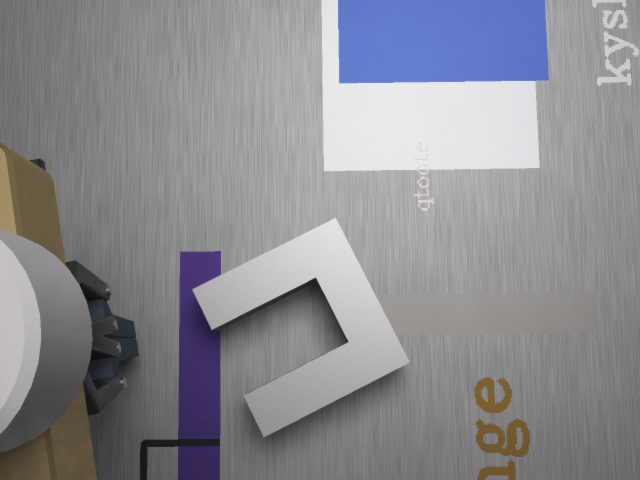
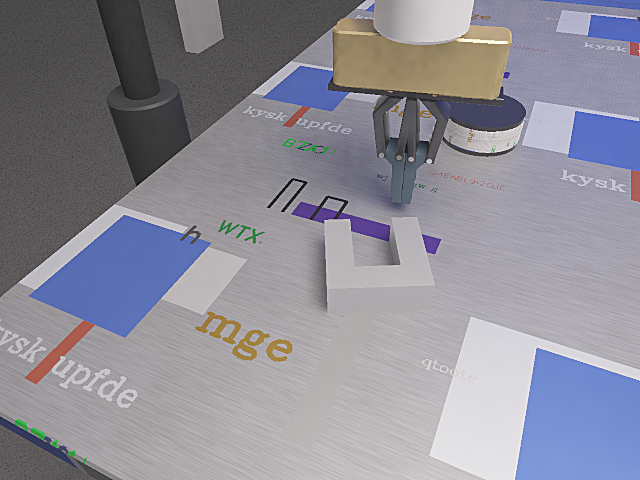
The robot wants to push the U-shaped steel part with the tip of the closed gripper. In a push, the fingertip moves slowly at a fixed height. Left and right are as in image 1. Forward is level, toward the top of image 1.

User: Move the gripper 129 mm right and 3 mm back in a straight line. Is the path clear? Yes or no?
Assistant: No
